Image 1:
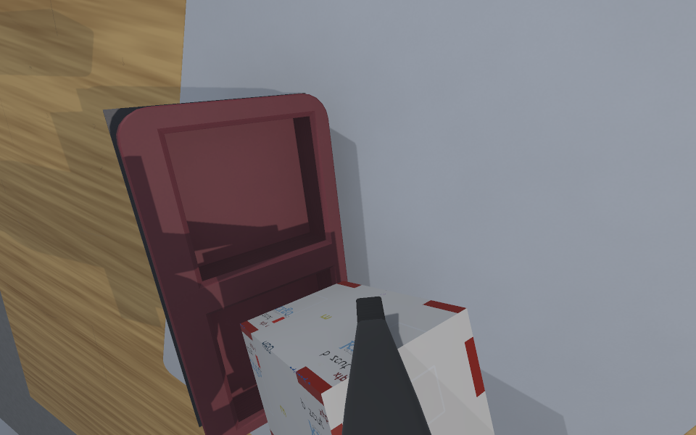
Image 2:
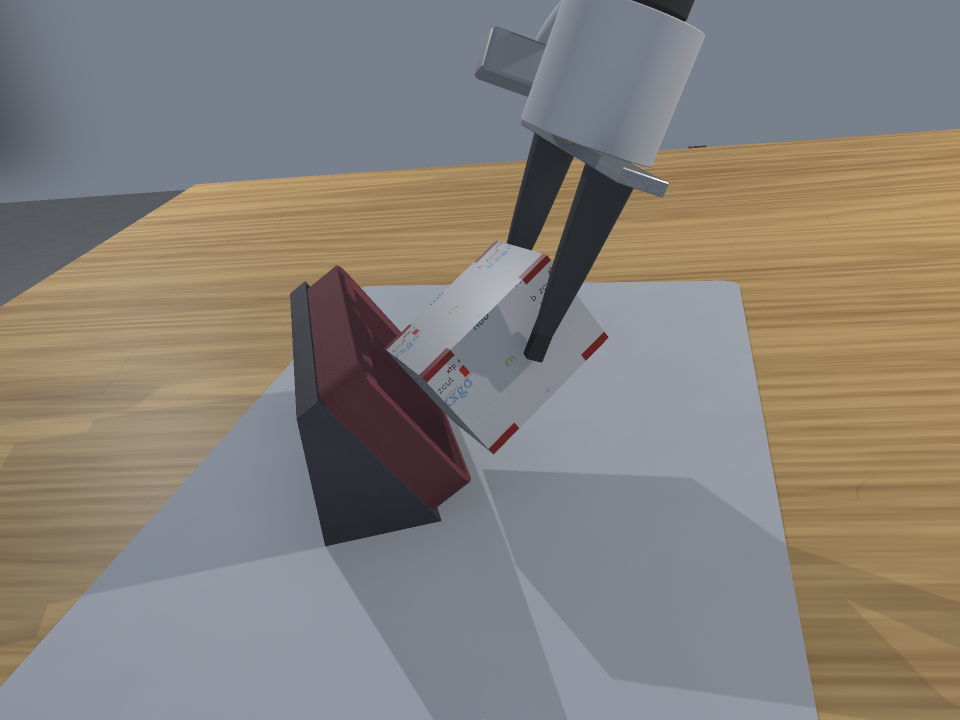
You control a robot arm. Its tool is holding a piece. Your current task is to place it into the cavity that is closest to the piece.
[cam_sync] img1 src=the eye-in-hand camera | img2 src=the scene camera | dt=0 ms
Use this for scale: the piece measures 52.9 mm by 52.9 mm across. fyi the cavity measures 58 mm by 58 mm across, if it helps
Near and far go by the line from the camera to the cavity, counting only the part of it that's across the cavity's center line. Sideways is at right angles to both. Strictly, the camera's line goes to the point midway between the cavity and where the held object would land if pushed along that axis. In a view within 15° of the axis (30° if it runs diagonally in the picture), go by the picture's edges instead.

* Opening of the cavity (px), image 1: [287, 344]
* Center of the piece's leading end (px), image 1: [310, 353]
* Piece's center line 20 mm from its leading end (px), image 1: [330, 367]
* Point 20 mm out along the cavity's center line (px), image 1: [306, 367]
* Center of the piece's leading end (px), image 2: [437, 400]
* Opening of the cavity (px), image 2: [412, 398]
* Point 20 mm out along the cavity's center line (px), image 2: [445, 372]
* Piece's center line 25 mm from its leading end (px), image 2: [475, 362]
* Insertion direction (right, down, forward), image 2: [-0.78, 0.62, 0.09]
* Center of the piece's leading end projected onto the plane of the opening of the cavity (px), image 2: [422, 411]
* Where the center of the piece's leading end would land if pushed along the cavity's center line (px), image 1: [301, 344]
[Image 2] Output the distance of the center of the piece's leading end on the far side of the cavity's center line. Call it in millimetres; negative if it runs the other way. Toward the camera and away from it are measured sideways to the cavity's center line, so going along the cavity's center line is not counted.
0
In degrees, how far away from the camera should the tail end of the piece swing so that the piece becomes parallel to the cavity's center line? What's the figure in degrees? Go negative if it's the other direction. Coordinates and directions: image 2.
-12.7
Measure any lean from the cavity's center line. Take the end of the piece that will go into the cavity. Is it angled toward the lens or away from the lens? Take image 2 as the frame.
Toward the lens
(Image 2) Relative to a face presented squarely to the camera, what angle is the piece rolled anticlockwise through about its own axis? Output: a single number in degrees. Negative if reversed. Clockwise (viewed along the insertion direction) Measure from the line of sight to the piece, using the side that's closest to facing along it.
27.3
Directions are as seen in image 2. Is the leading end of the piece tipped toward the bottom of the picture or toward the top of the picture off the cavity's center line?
Down
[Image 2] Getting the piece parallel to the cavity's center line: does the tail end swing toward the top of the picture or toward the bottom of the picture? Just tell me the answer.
Down
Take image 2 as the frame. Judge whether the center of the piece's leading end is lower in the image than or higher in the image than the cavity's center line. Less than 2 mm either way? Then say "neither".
Lower
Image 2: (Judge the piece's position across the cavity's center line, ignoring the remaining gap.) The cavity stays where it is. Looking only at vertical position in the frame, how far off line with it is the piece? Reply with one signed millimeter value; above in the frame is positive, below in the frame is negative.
-8 mm
